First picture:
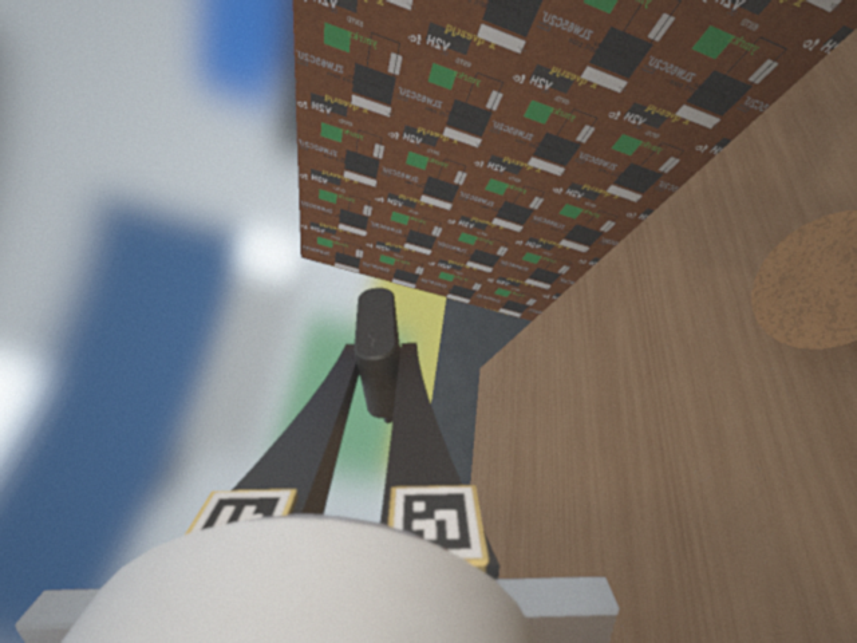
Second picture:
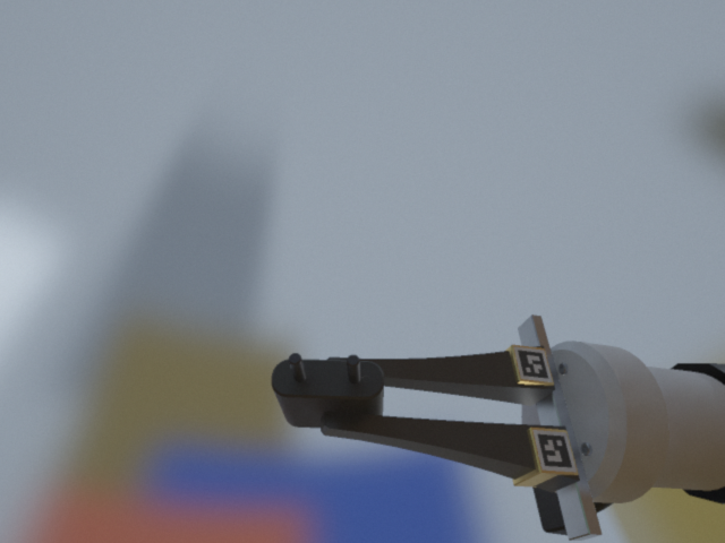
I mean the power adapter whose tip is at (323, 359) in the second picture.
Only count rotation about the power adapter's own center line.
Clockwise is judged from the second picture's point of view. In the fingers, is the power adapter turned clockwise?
Yes
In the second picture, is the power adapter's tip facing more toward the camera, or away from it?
Toward
